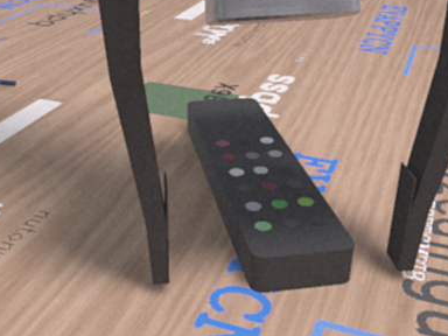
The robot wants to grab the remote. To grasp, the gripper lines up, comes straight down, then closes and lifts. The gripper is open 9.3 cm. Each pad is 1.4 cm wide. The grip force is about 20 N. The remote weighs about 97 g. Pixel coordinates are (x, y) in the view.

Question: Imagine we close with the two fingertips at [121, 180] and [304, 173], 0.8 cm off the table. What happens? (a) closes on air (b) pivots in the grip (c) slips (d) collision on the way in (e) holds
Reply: e
